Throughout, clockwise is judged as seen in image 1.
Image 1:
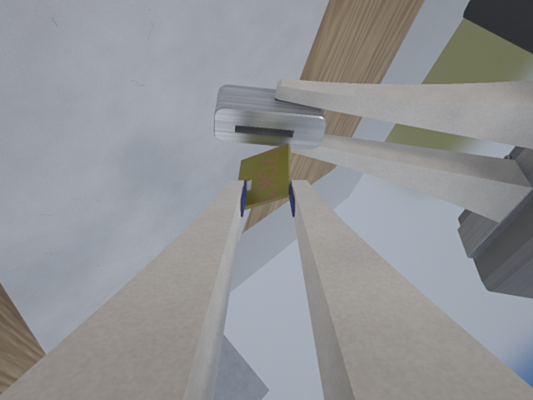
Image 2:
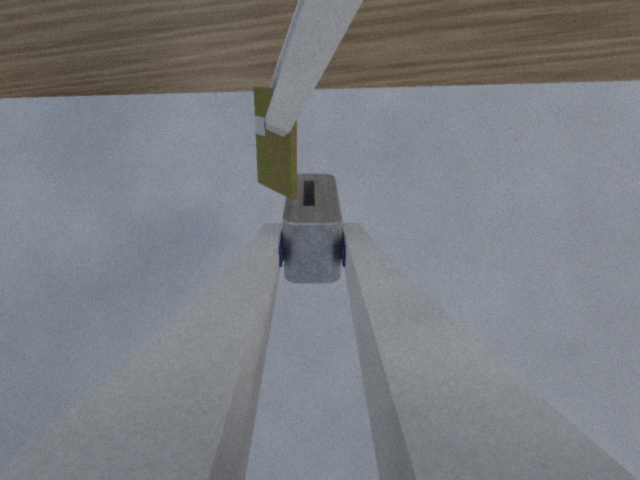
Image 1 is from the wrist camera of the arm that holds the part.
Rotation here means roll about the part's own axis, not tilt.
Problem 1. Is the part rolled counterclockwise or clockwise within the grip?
counterclockwise

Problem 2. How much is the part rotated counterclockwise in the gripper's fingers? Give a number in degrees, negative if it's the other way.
25
